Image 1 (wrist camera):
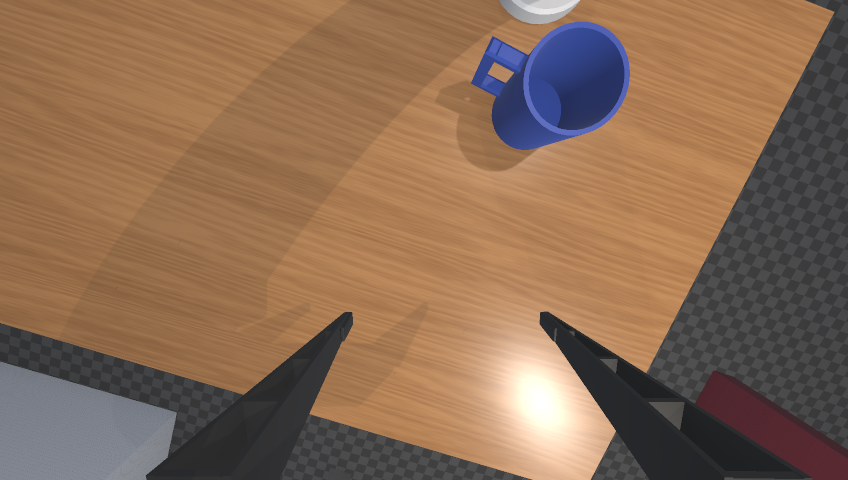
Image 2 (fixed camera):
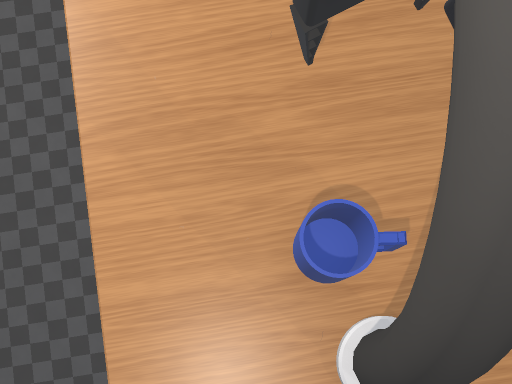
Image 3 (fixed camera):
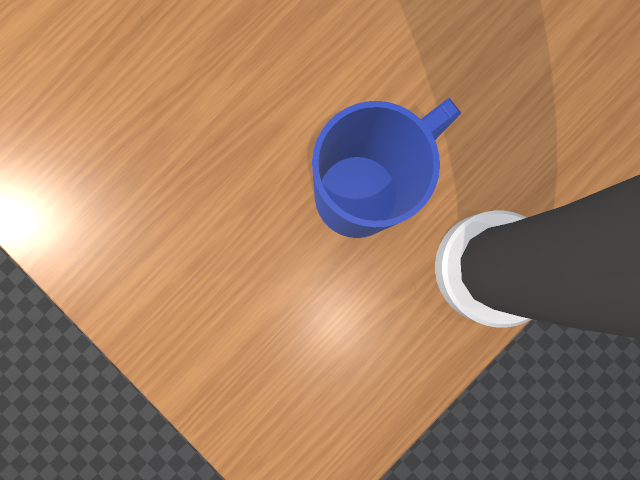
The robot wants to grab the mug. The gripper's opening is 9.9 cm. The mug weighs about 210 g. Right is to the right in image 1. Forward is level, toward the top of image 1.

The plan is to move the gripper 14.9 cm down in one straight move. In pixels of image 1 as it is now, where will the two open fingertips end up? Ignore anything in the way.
(387, 253) and (486, 253)

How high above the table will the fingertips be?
2.1 cm

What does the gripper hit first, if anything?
Nothing

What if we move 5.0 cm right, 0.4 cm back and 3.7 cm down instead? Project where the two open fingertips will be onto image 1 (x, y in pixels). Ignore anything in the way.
(442, 299) and (596, 298)

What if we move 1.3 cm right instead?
(377, 318) and (563, 317)

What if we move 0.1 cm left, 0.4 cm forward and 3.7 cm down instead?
(364, 287) and (518, 287)

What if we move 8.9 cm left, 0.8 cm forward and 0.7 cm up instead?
(173, 308) and (368, 308)

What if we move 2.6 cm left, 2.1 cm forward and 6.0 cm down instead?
(334, 254) and (474, 253)

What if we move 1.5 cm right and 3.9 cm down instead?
(390, 292) and (542, 292)

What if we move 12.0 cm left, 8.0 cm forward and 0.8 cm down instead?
(115, 163) and (307, 162)

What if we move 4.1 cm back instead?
(355, 387) and (534, 387)
